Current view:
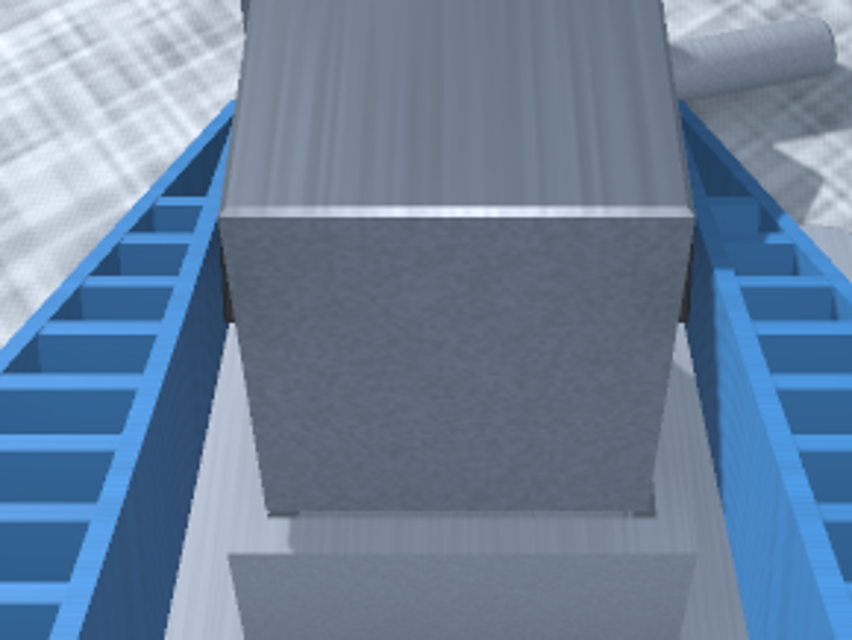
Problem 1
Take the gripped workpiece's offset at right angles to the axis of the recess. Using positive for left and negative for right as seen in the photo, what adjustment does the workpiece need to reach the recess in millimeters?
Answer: -0.7 mm
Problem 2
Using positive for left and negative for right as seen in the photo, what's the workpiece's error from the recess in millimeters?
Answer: +0.7 mm
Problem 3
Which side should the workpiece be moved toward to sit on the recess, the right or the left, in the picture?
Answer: right
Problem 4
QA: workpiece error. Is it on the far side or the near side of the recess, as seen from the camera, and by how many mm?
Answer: Near side, 1.1 mm
